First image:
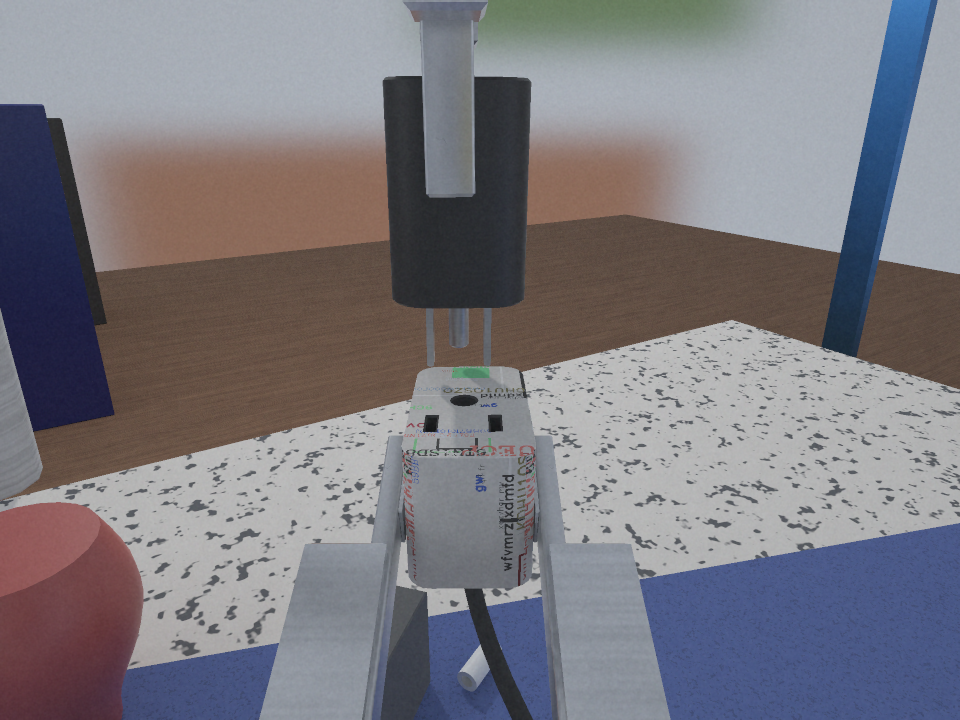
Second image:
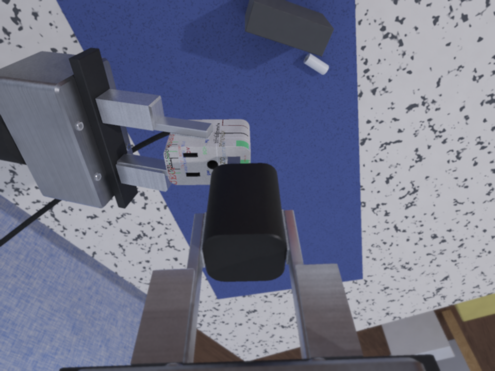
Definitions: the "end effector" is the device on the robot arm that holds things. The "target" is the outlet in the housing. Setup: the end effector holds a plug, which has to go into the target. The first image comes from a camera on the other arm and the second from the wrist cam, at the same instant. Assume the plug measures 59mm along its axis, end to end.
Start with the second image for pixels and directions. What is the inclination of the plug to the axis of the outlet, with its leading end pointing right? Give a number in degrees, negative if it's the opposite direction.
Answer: 1
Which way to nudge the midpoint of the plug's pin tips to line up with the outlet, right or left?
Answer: Left
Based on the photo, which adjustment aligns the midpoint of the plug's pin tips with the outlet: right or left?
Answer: Left
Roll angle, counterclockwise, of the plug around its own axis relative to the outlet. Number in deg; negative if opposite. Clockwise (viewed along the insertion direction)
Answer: 2
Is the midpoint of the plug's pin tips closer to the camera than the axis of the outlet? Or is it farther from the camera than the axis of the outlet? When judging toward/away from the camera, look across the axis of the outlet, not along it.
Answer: Closer
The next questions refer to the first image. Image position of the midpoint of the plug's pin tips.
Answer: (458, 353)
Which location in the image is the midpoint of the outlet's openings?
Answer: (463, 412)
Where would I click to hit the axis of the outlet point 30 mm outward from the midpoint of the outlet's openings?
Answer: (461, 267)
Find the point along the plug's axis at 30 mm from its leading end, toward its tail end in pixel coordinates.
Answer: (458, 225)
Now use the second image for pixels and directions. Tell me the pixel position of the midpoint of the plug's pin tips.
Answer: (244, 167)
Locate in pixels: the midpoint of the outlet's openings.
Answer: (201, 164)
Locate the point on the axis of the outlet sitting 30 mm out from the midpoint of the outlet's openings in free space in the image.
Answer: (195, 203)
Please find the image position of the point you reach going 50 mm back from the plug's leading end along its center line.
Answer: (244, 241)
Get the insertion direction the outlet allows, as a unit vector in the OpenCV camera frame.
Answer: [-0.02, -0.64, 0.77]
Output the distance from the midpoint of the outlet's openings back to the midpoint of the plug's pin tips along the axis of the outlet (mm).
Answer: 4.4 mm
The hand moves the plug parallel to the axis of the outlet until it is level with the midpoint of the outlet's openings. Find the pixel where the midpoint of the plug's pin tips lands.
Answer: (244, 162)
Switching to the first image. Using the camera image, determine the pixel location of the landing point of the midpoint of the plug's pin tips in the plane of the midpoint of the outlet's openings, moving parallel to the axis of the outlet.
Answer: (459, 371)
